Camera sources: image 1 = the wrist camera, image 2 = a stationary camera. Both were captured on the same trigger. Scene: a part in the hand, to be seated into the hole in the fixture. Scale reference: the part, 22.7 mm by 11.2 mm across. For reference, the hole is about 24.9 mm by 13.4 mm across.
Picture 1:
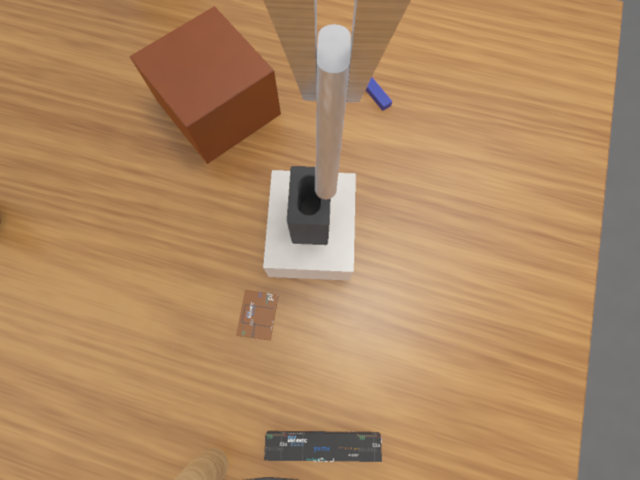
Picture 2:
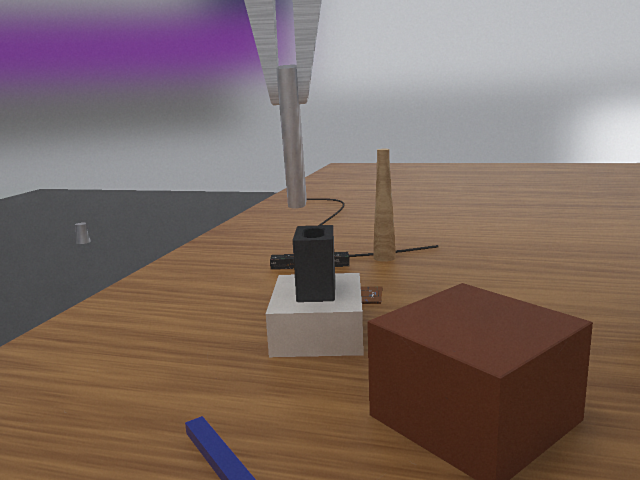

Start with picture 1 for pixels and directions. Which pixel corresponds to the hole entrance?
[309, 194]
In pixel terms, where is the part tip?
[326, 180]
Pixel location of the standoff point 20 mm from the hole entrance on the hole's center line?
[308, 179]
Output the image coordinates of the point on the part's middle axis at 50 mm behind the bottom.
[330, 115]
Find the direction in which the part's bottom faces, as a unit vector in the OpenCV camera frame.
[-0.02, 0.40, 0.92]
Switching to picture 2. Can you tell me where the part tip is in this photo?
[297, 202]
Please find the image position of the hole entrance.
[313, 232]
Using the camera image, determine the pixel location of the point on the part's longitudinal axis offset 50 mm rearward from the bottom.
[291, 124]
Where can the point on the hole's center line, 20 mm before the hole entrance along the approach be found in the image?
[312, 202]
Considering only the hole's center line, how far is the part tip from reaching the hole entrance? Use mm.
20.0 mm
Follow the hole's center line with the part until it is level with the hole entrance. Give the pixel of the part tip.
[299, 232]
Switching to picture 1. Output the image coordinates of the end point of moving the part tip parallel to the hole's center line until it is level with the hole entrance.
[326, 195]
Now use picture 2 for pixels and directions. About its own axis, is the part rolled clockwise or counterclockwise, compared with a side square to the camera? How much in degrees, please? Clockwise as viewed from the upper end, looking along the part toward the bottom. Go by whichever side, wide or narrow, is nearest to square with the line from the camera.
clockwise, 6°
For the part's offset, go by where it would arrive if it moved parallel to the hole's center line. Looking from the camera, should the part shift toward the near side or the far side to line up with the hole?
Near side
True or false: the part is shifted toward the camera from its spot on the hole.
False
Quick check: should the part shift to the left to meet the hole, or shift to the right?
It should shift to the right.
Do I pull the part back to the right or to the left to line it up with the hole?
right
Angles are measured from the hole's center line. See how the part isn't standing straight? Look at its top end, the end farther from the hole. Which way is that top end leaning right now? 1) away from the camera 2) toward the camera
2
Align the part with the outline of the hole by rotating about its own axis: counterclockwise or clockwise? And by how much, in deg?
0°
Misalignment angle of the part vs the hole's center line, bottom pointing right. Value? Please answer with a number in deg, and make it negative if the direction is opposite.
+1
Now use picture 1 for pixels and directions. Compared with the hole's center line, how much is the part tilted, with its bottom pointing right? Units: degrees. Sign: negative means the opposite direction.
-1
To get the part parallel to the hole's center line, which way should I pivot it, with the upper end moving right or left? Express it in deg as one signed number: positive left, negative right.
+1
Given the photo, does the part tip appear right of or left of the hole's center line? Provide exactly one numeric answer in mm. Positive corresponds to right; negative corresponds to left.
+9.5
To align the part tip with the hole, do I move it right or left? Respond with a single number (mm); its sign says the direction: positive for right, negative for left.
-9.5
